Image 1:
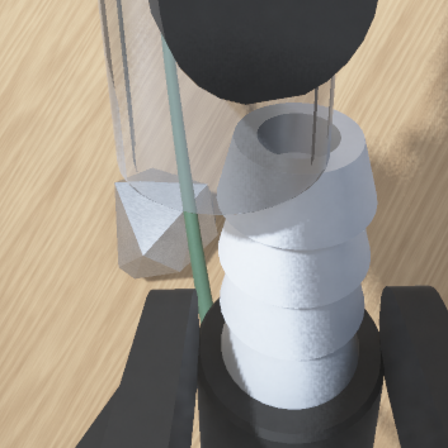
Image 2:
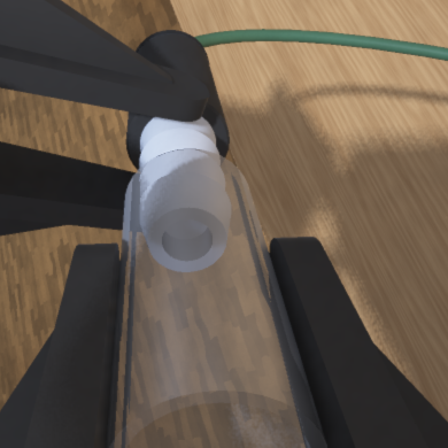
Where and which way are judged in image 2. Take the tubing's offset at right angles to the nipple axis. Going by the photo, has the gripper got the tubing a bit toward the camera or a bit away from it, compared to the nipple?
A bit toward the camera, 7.6 mm.
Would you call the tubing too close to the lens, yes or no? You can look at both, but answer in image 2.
Yes
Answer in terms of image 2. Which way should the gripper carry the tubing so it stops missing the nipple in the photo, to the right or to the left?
It should carry it to the left.
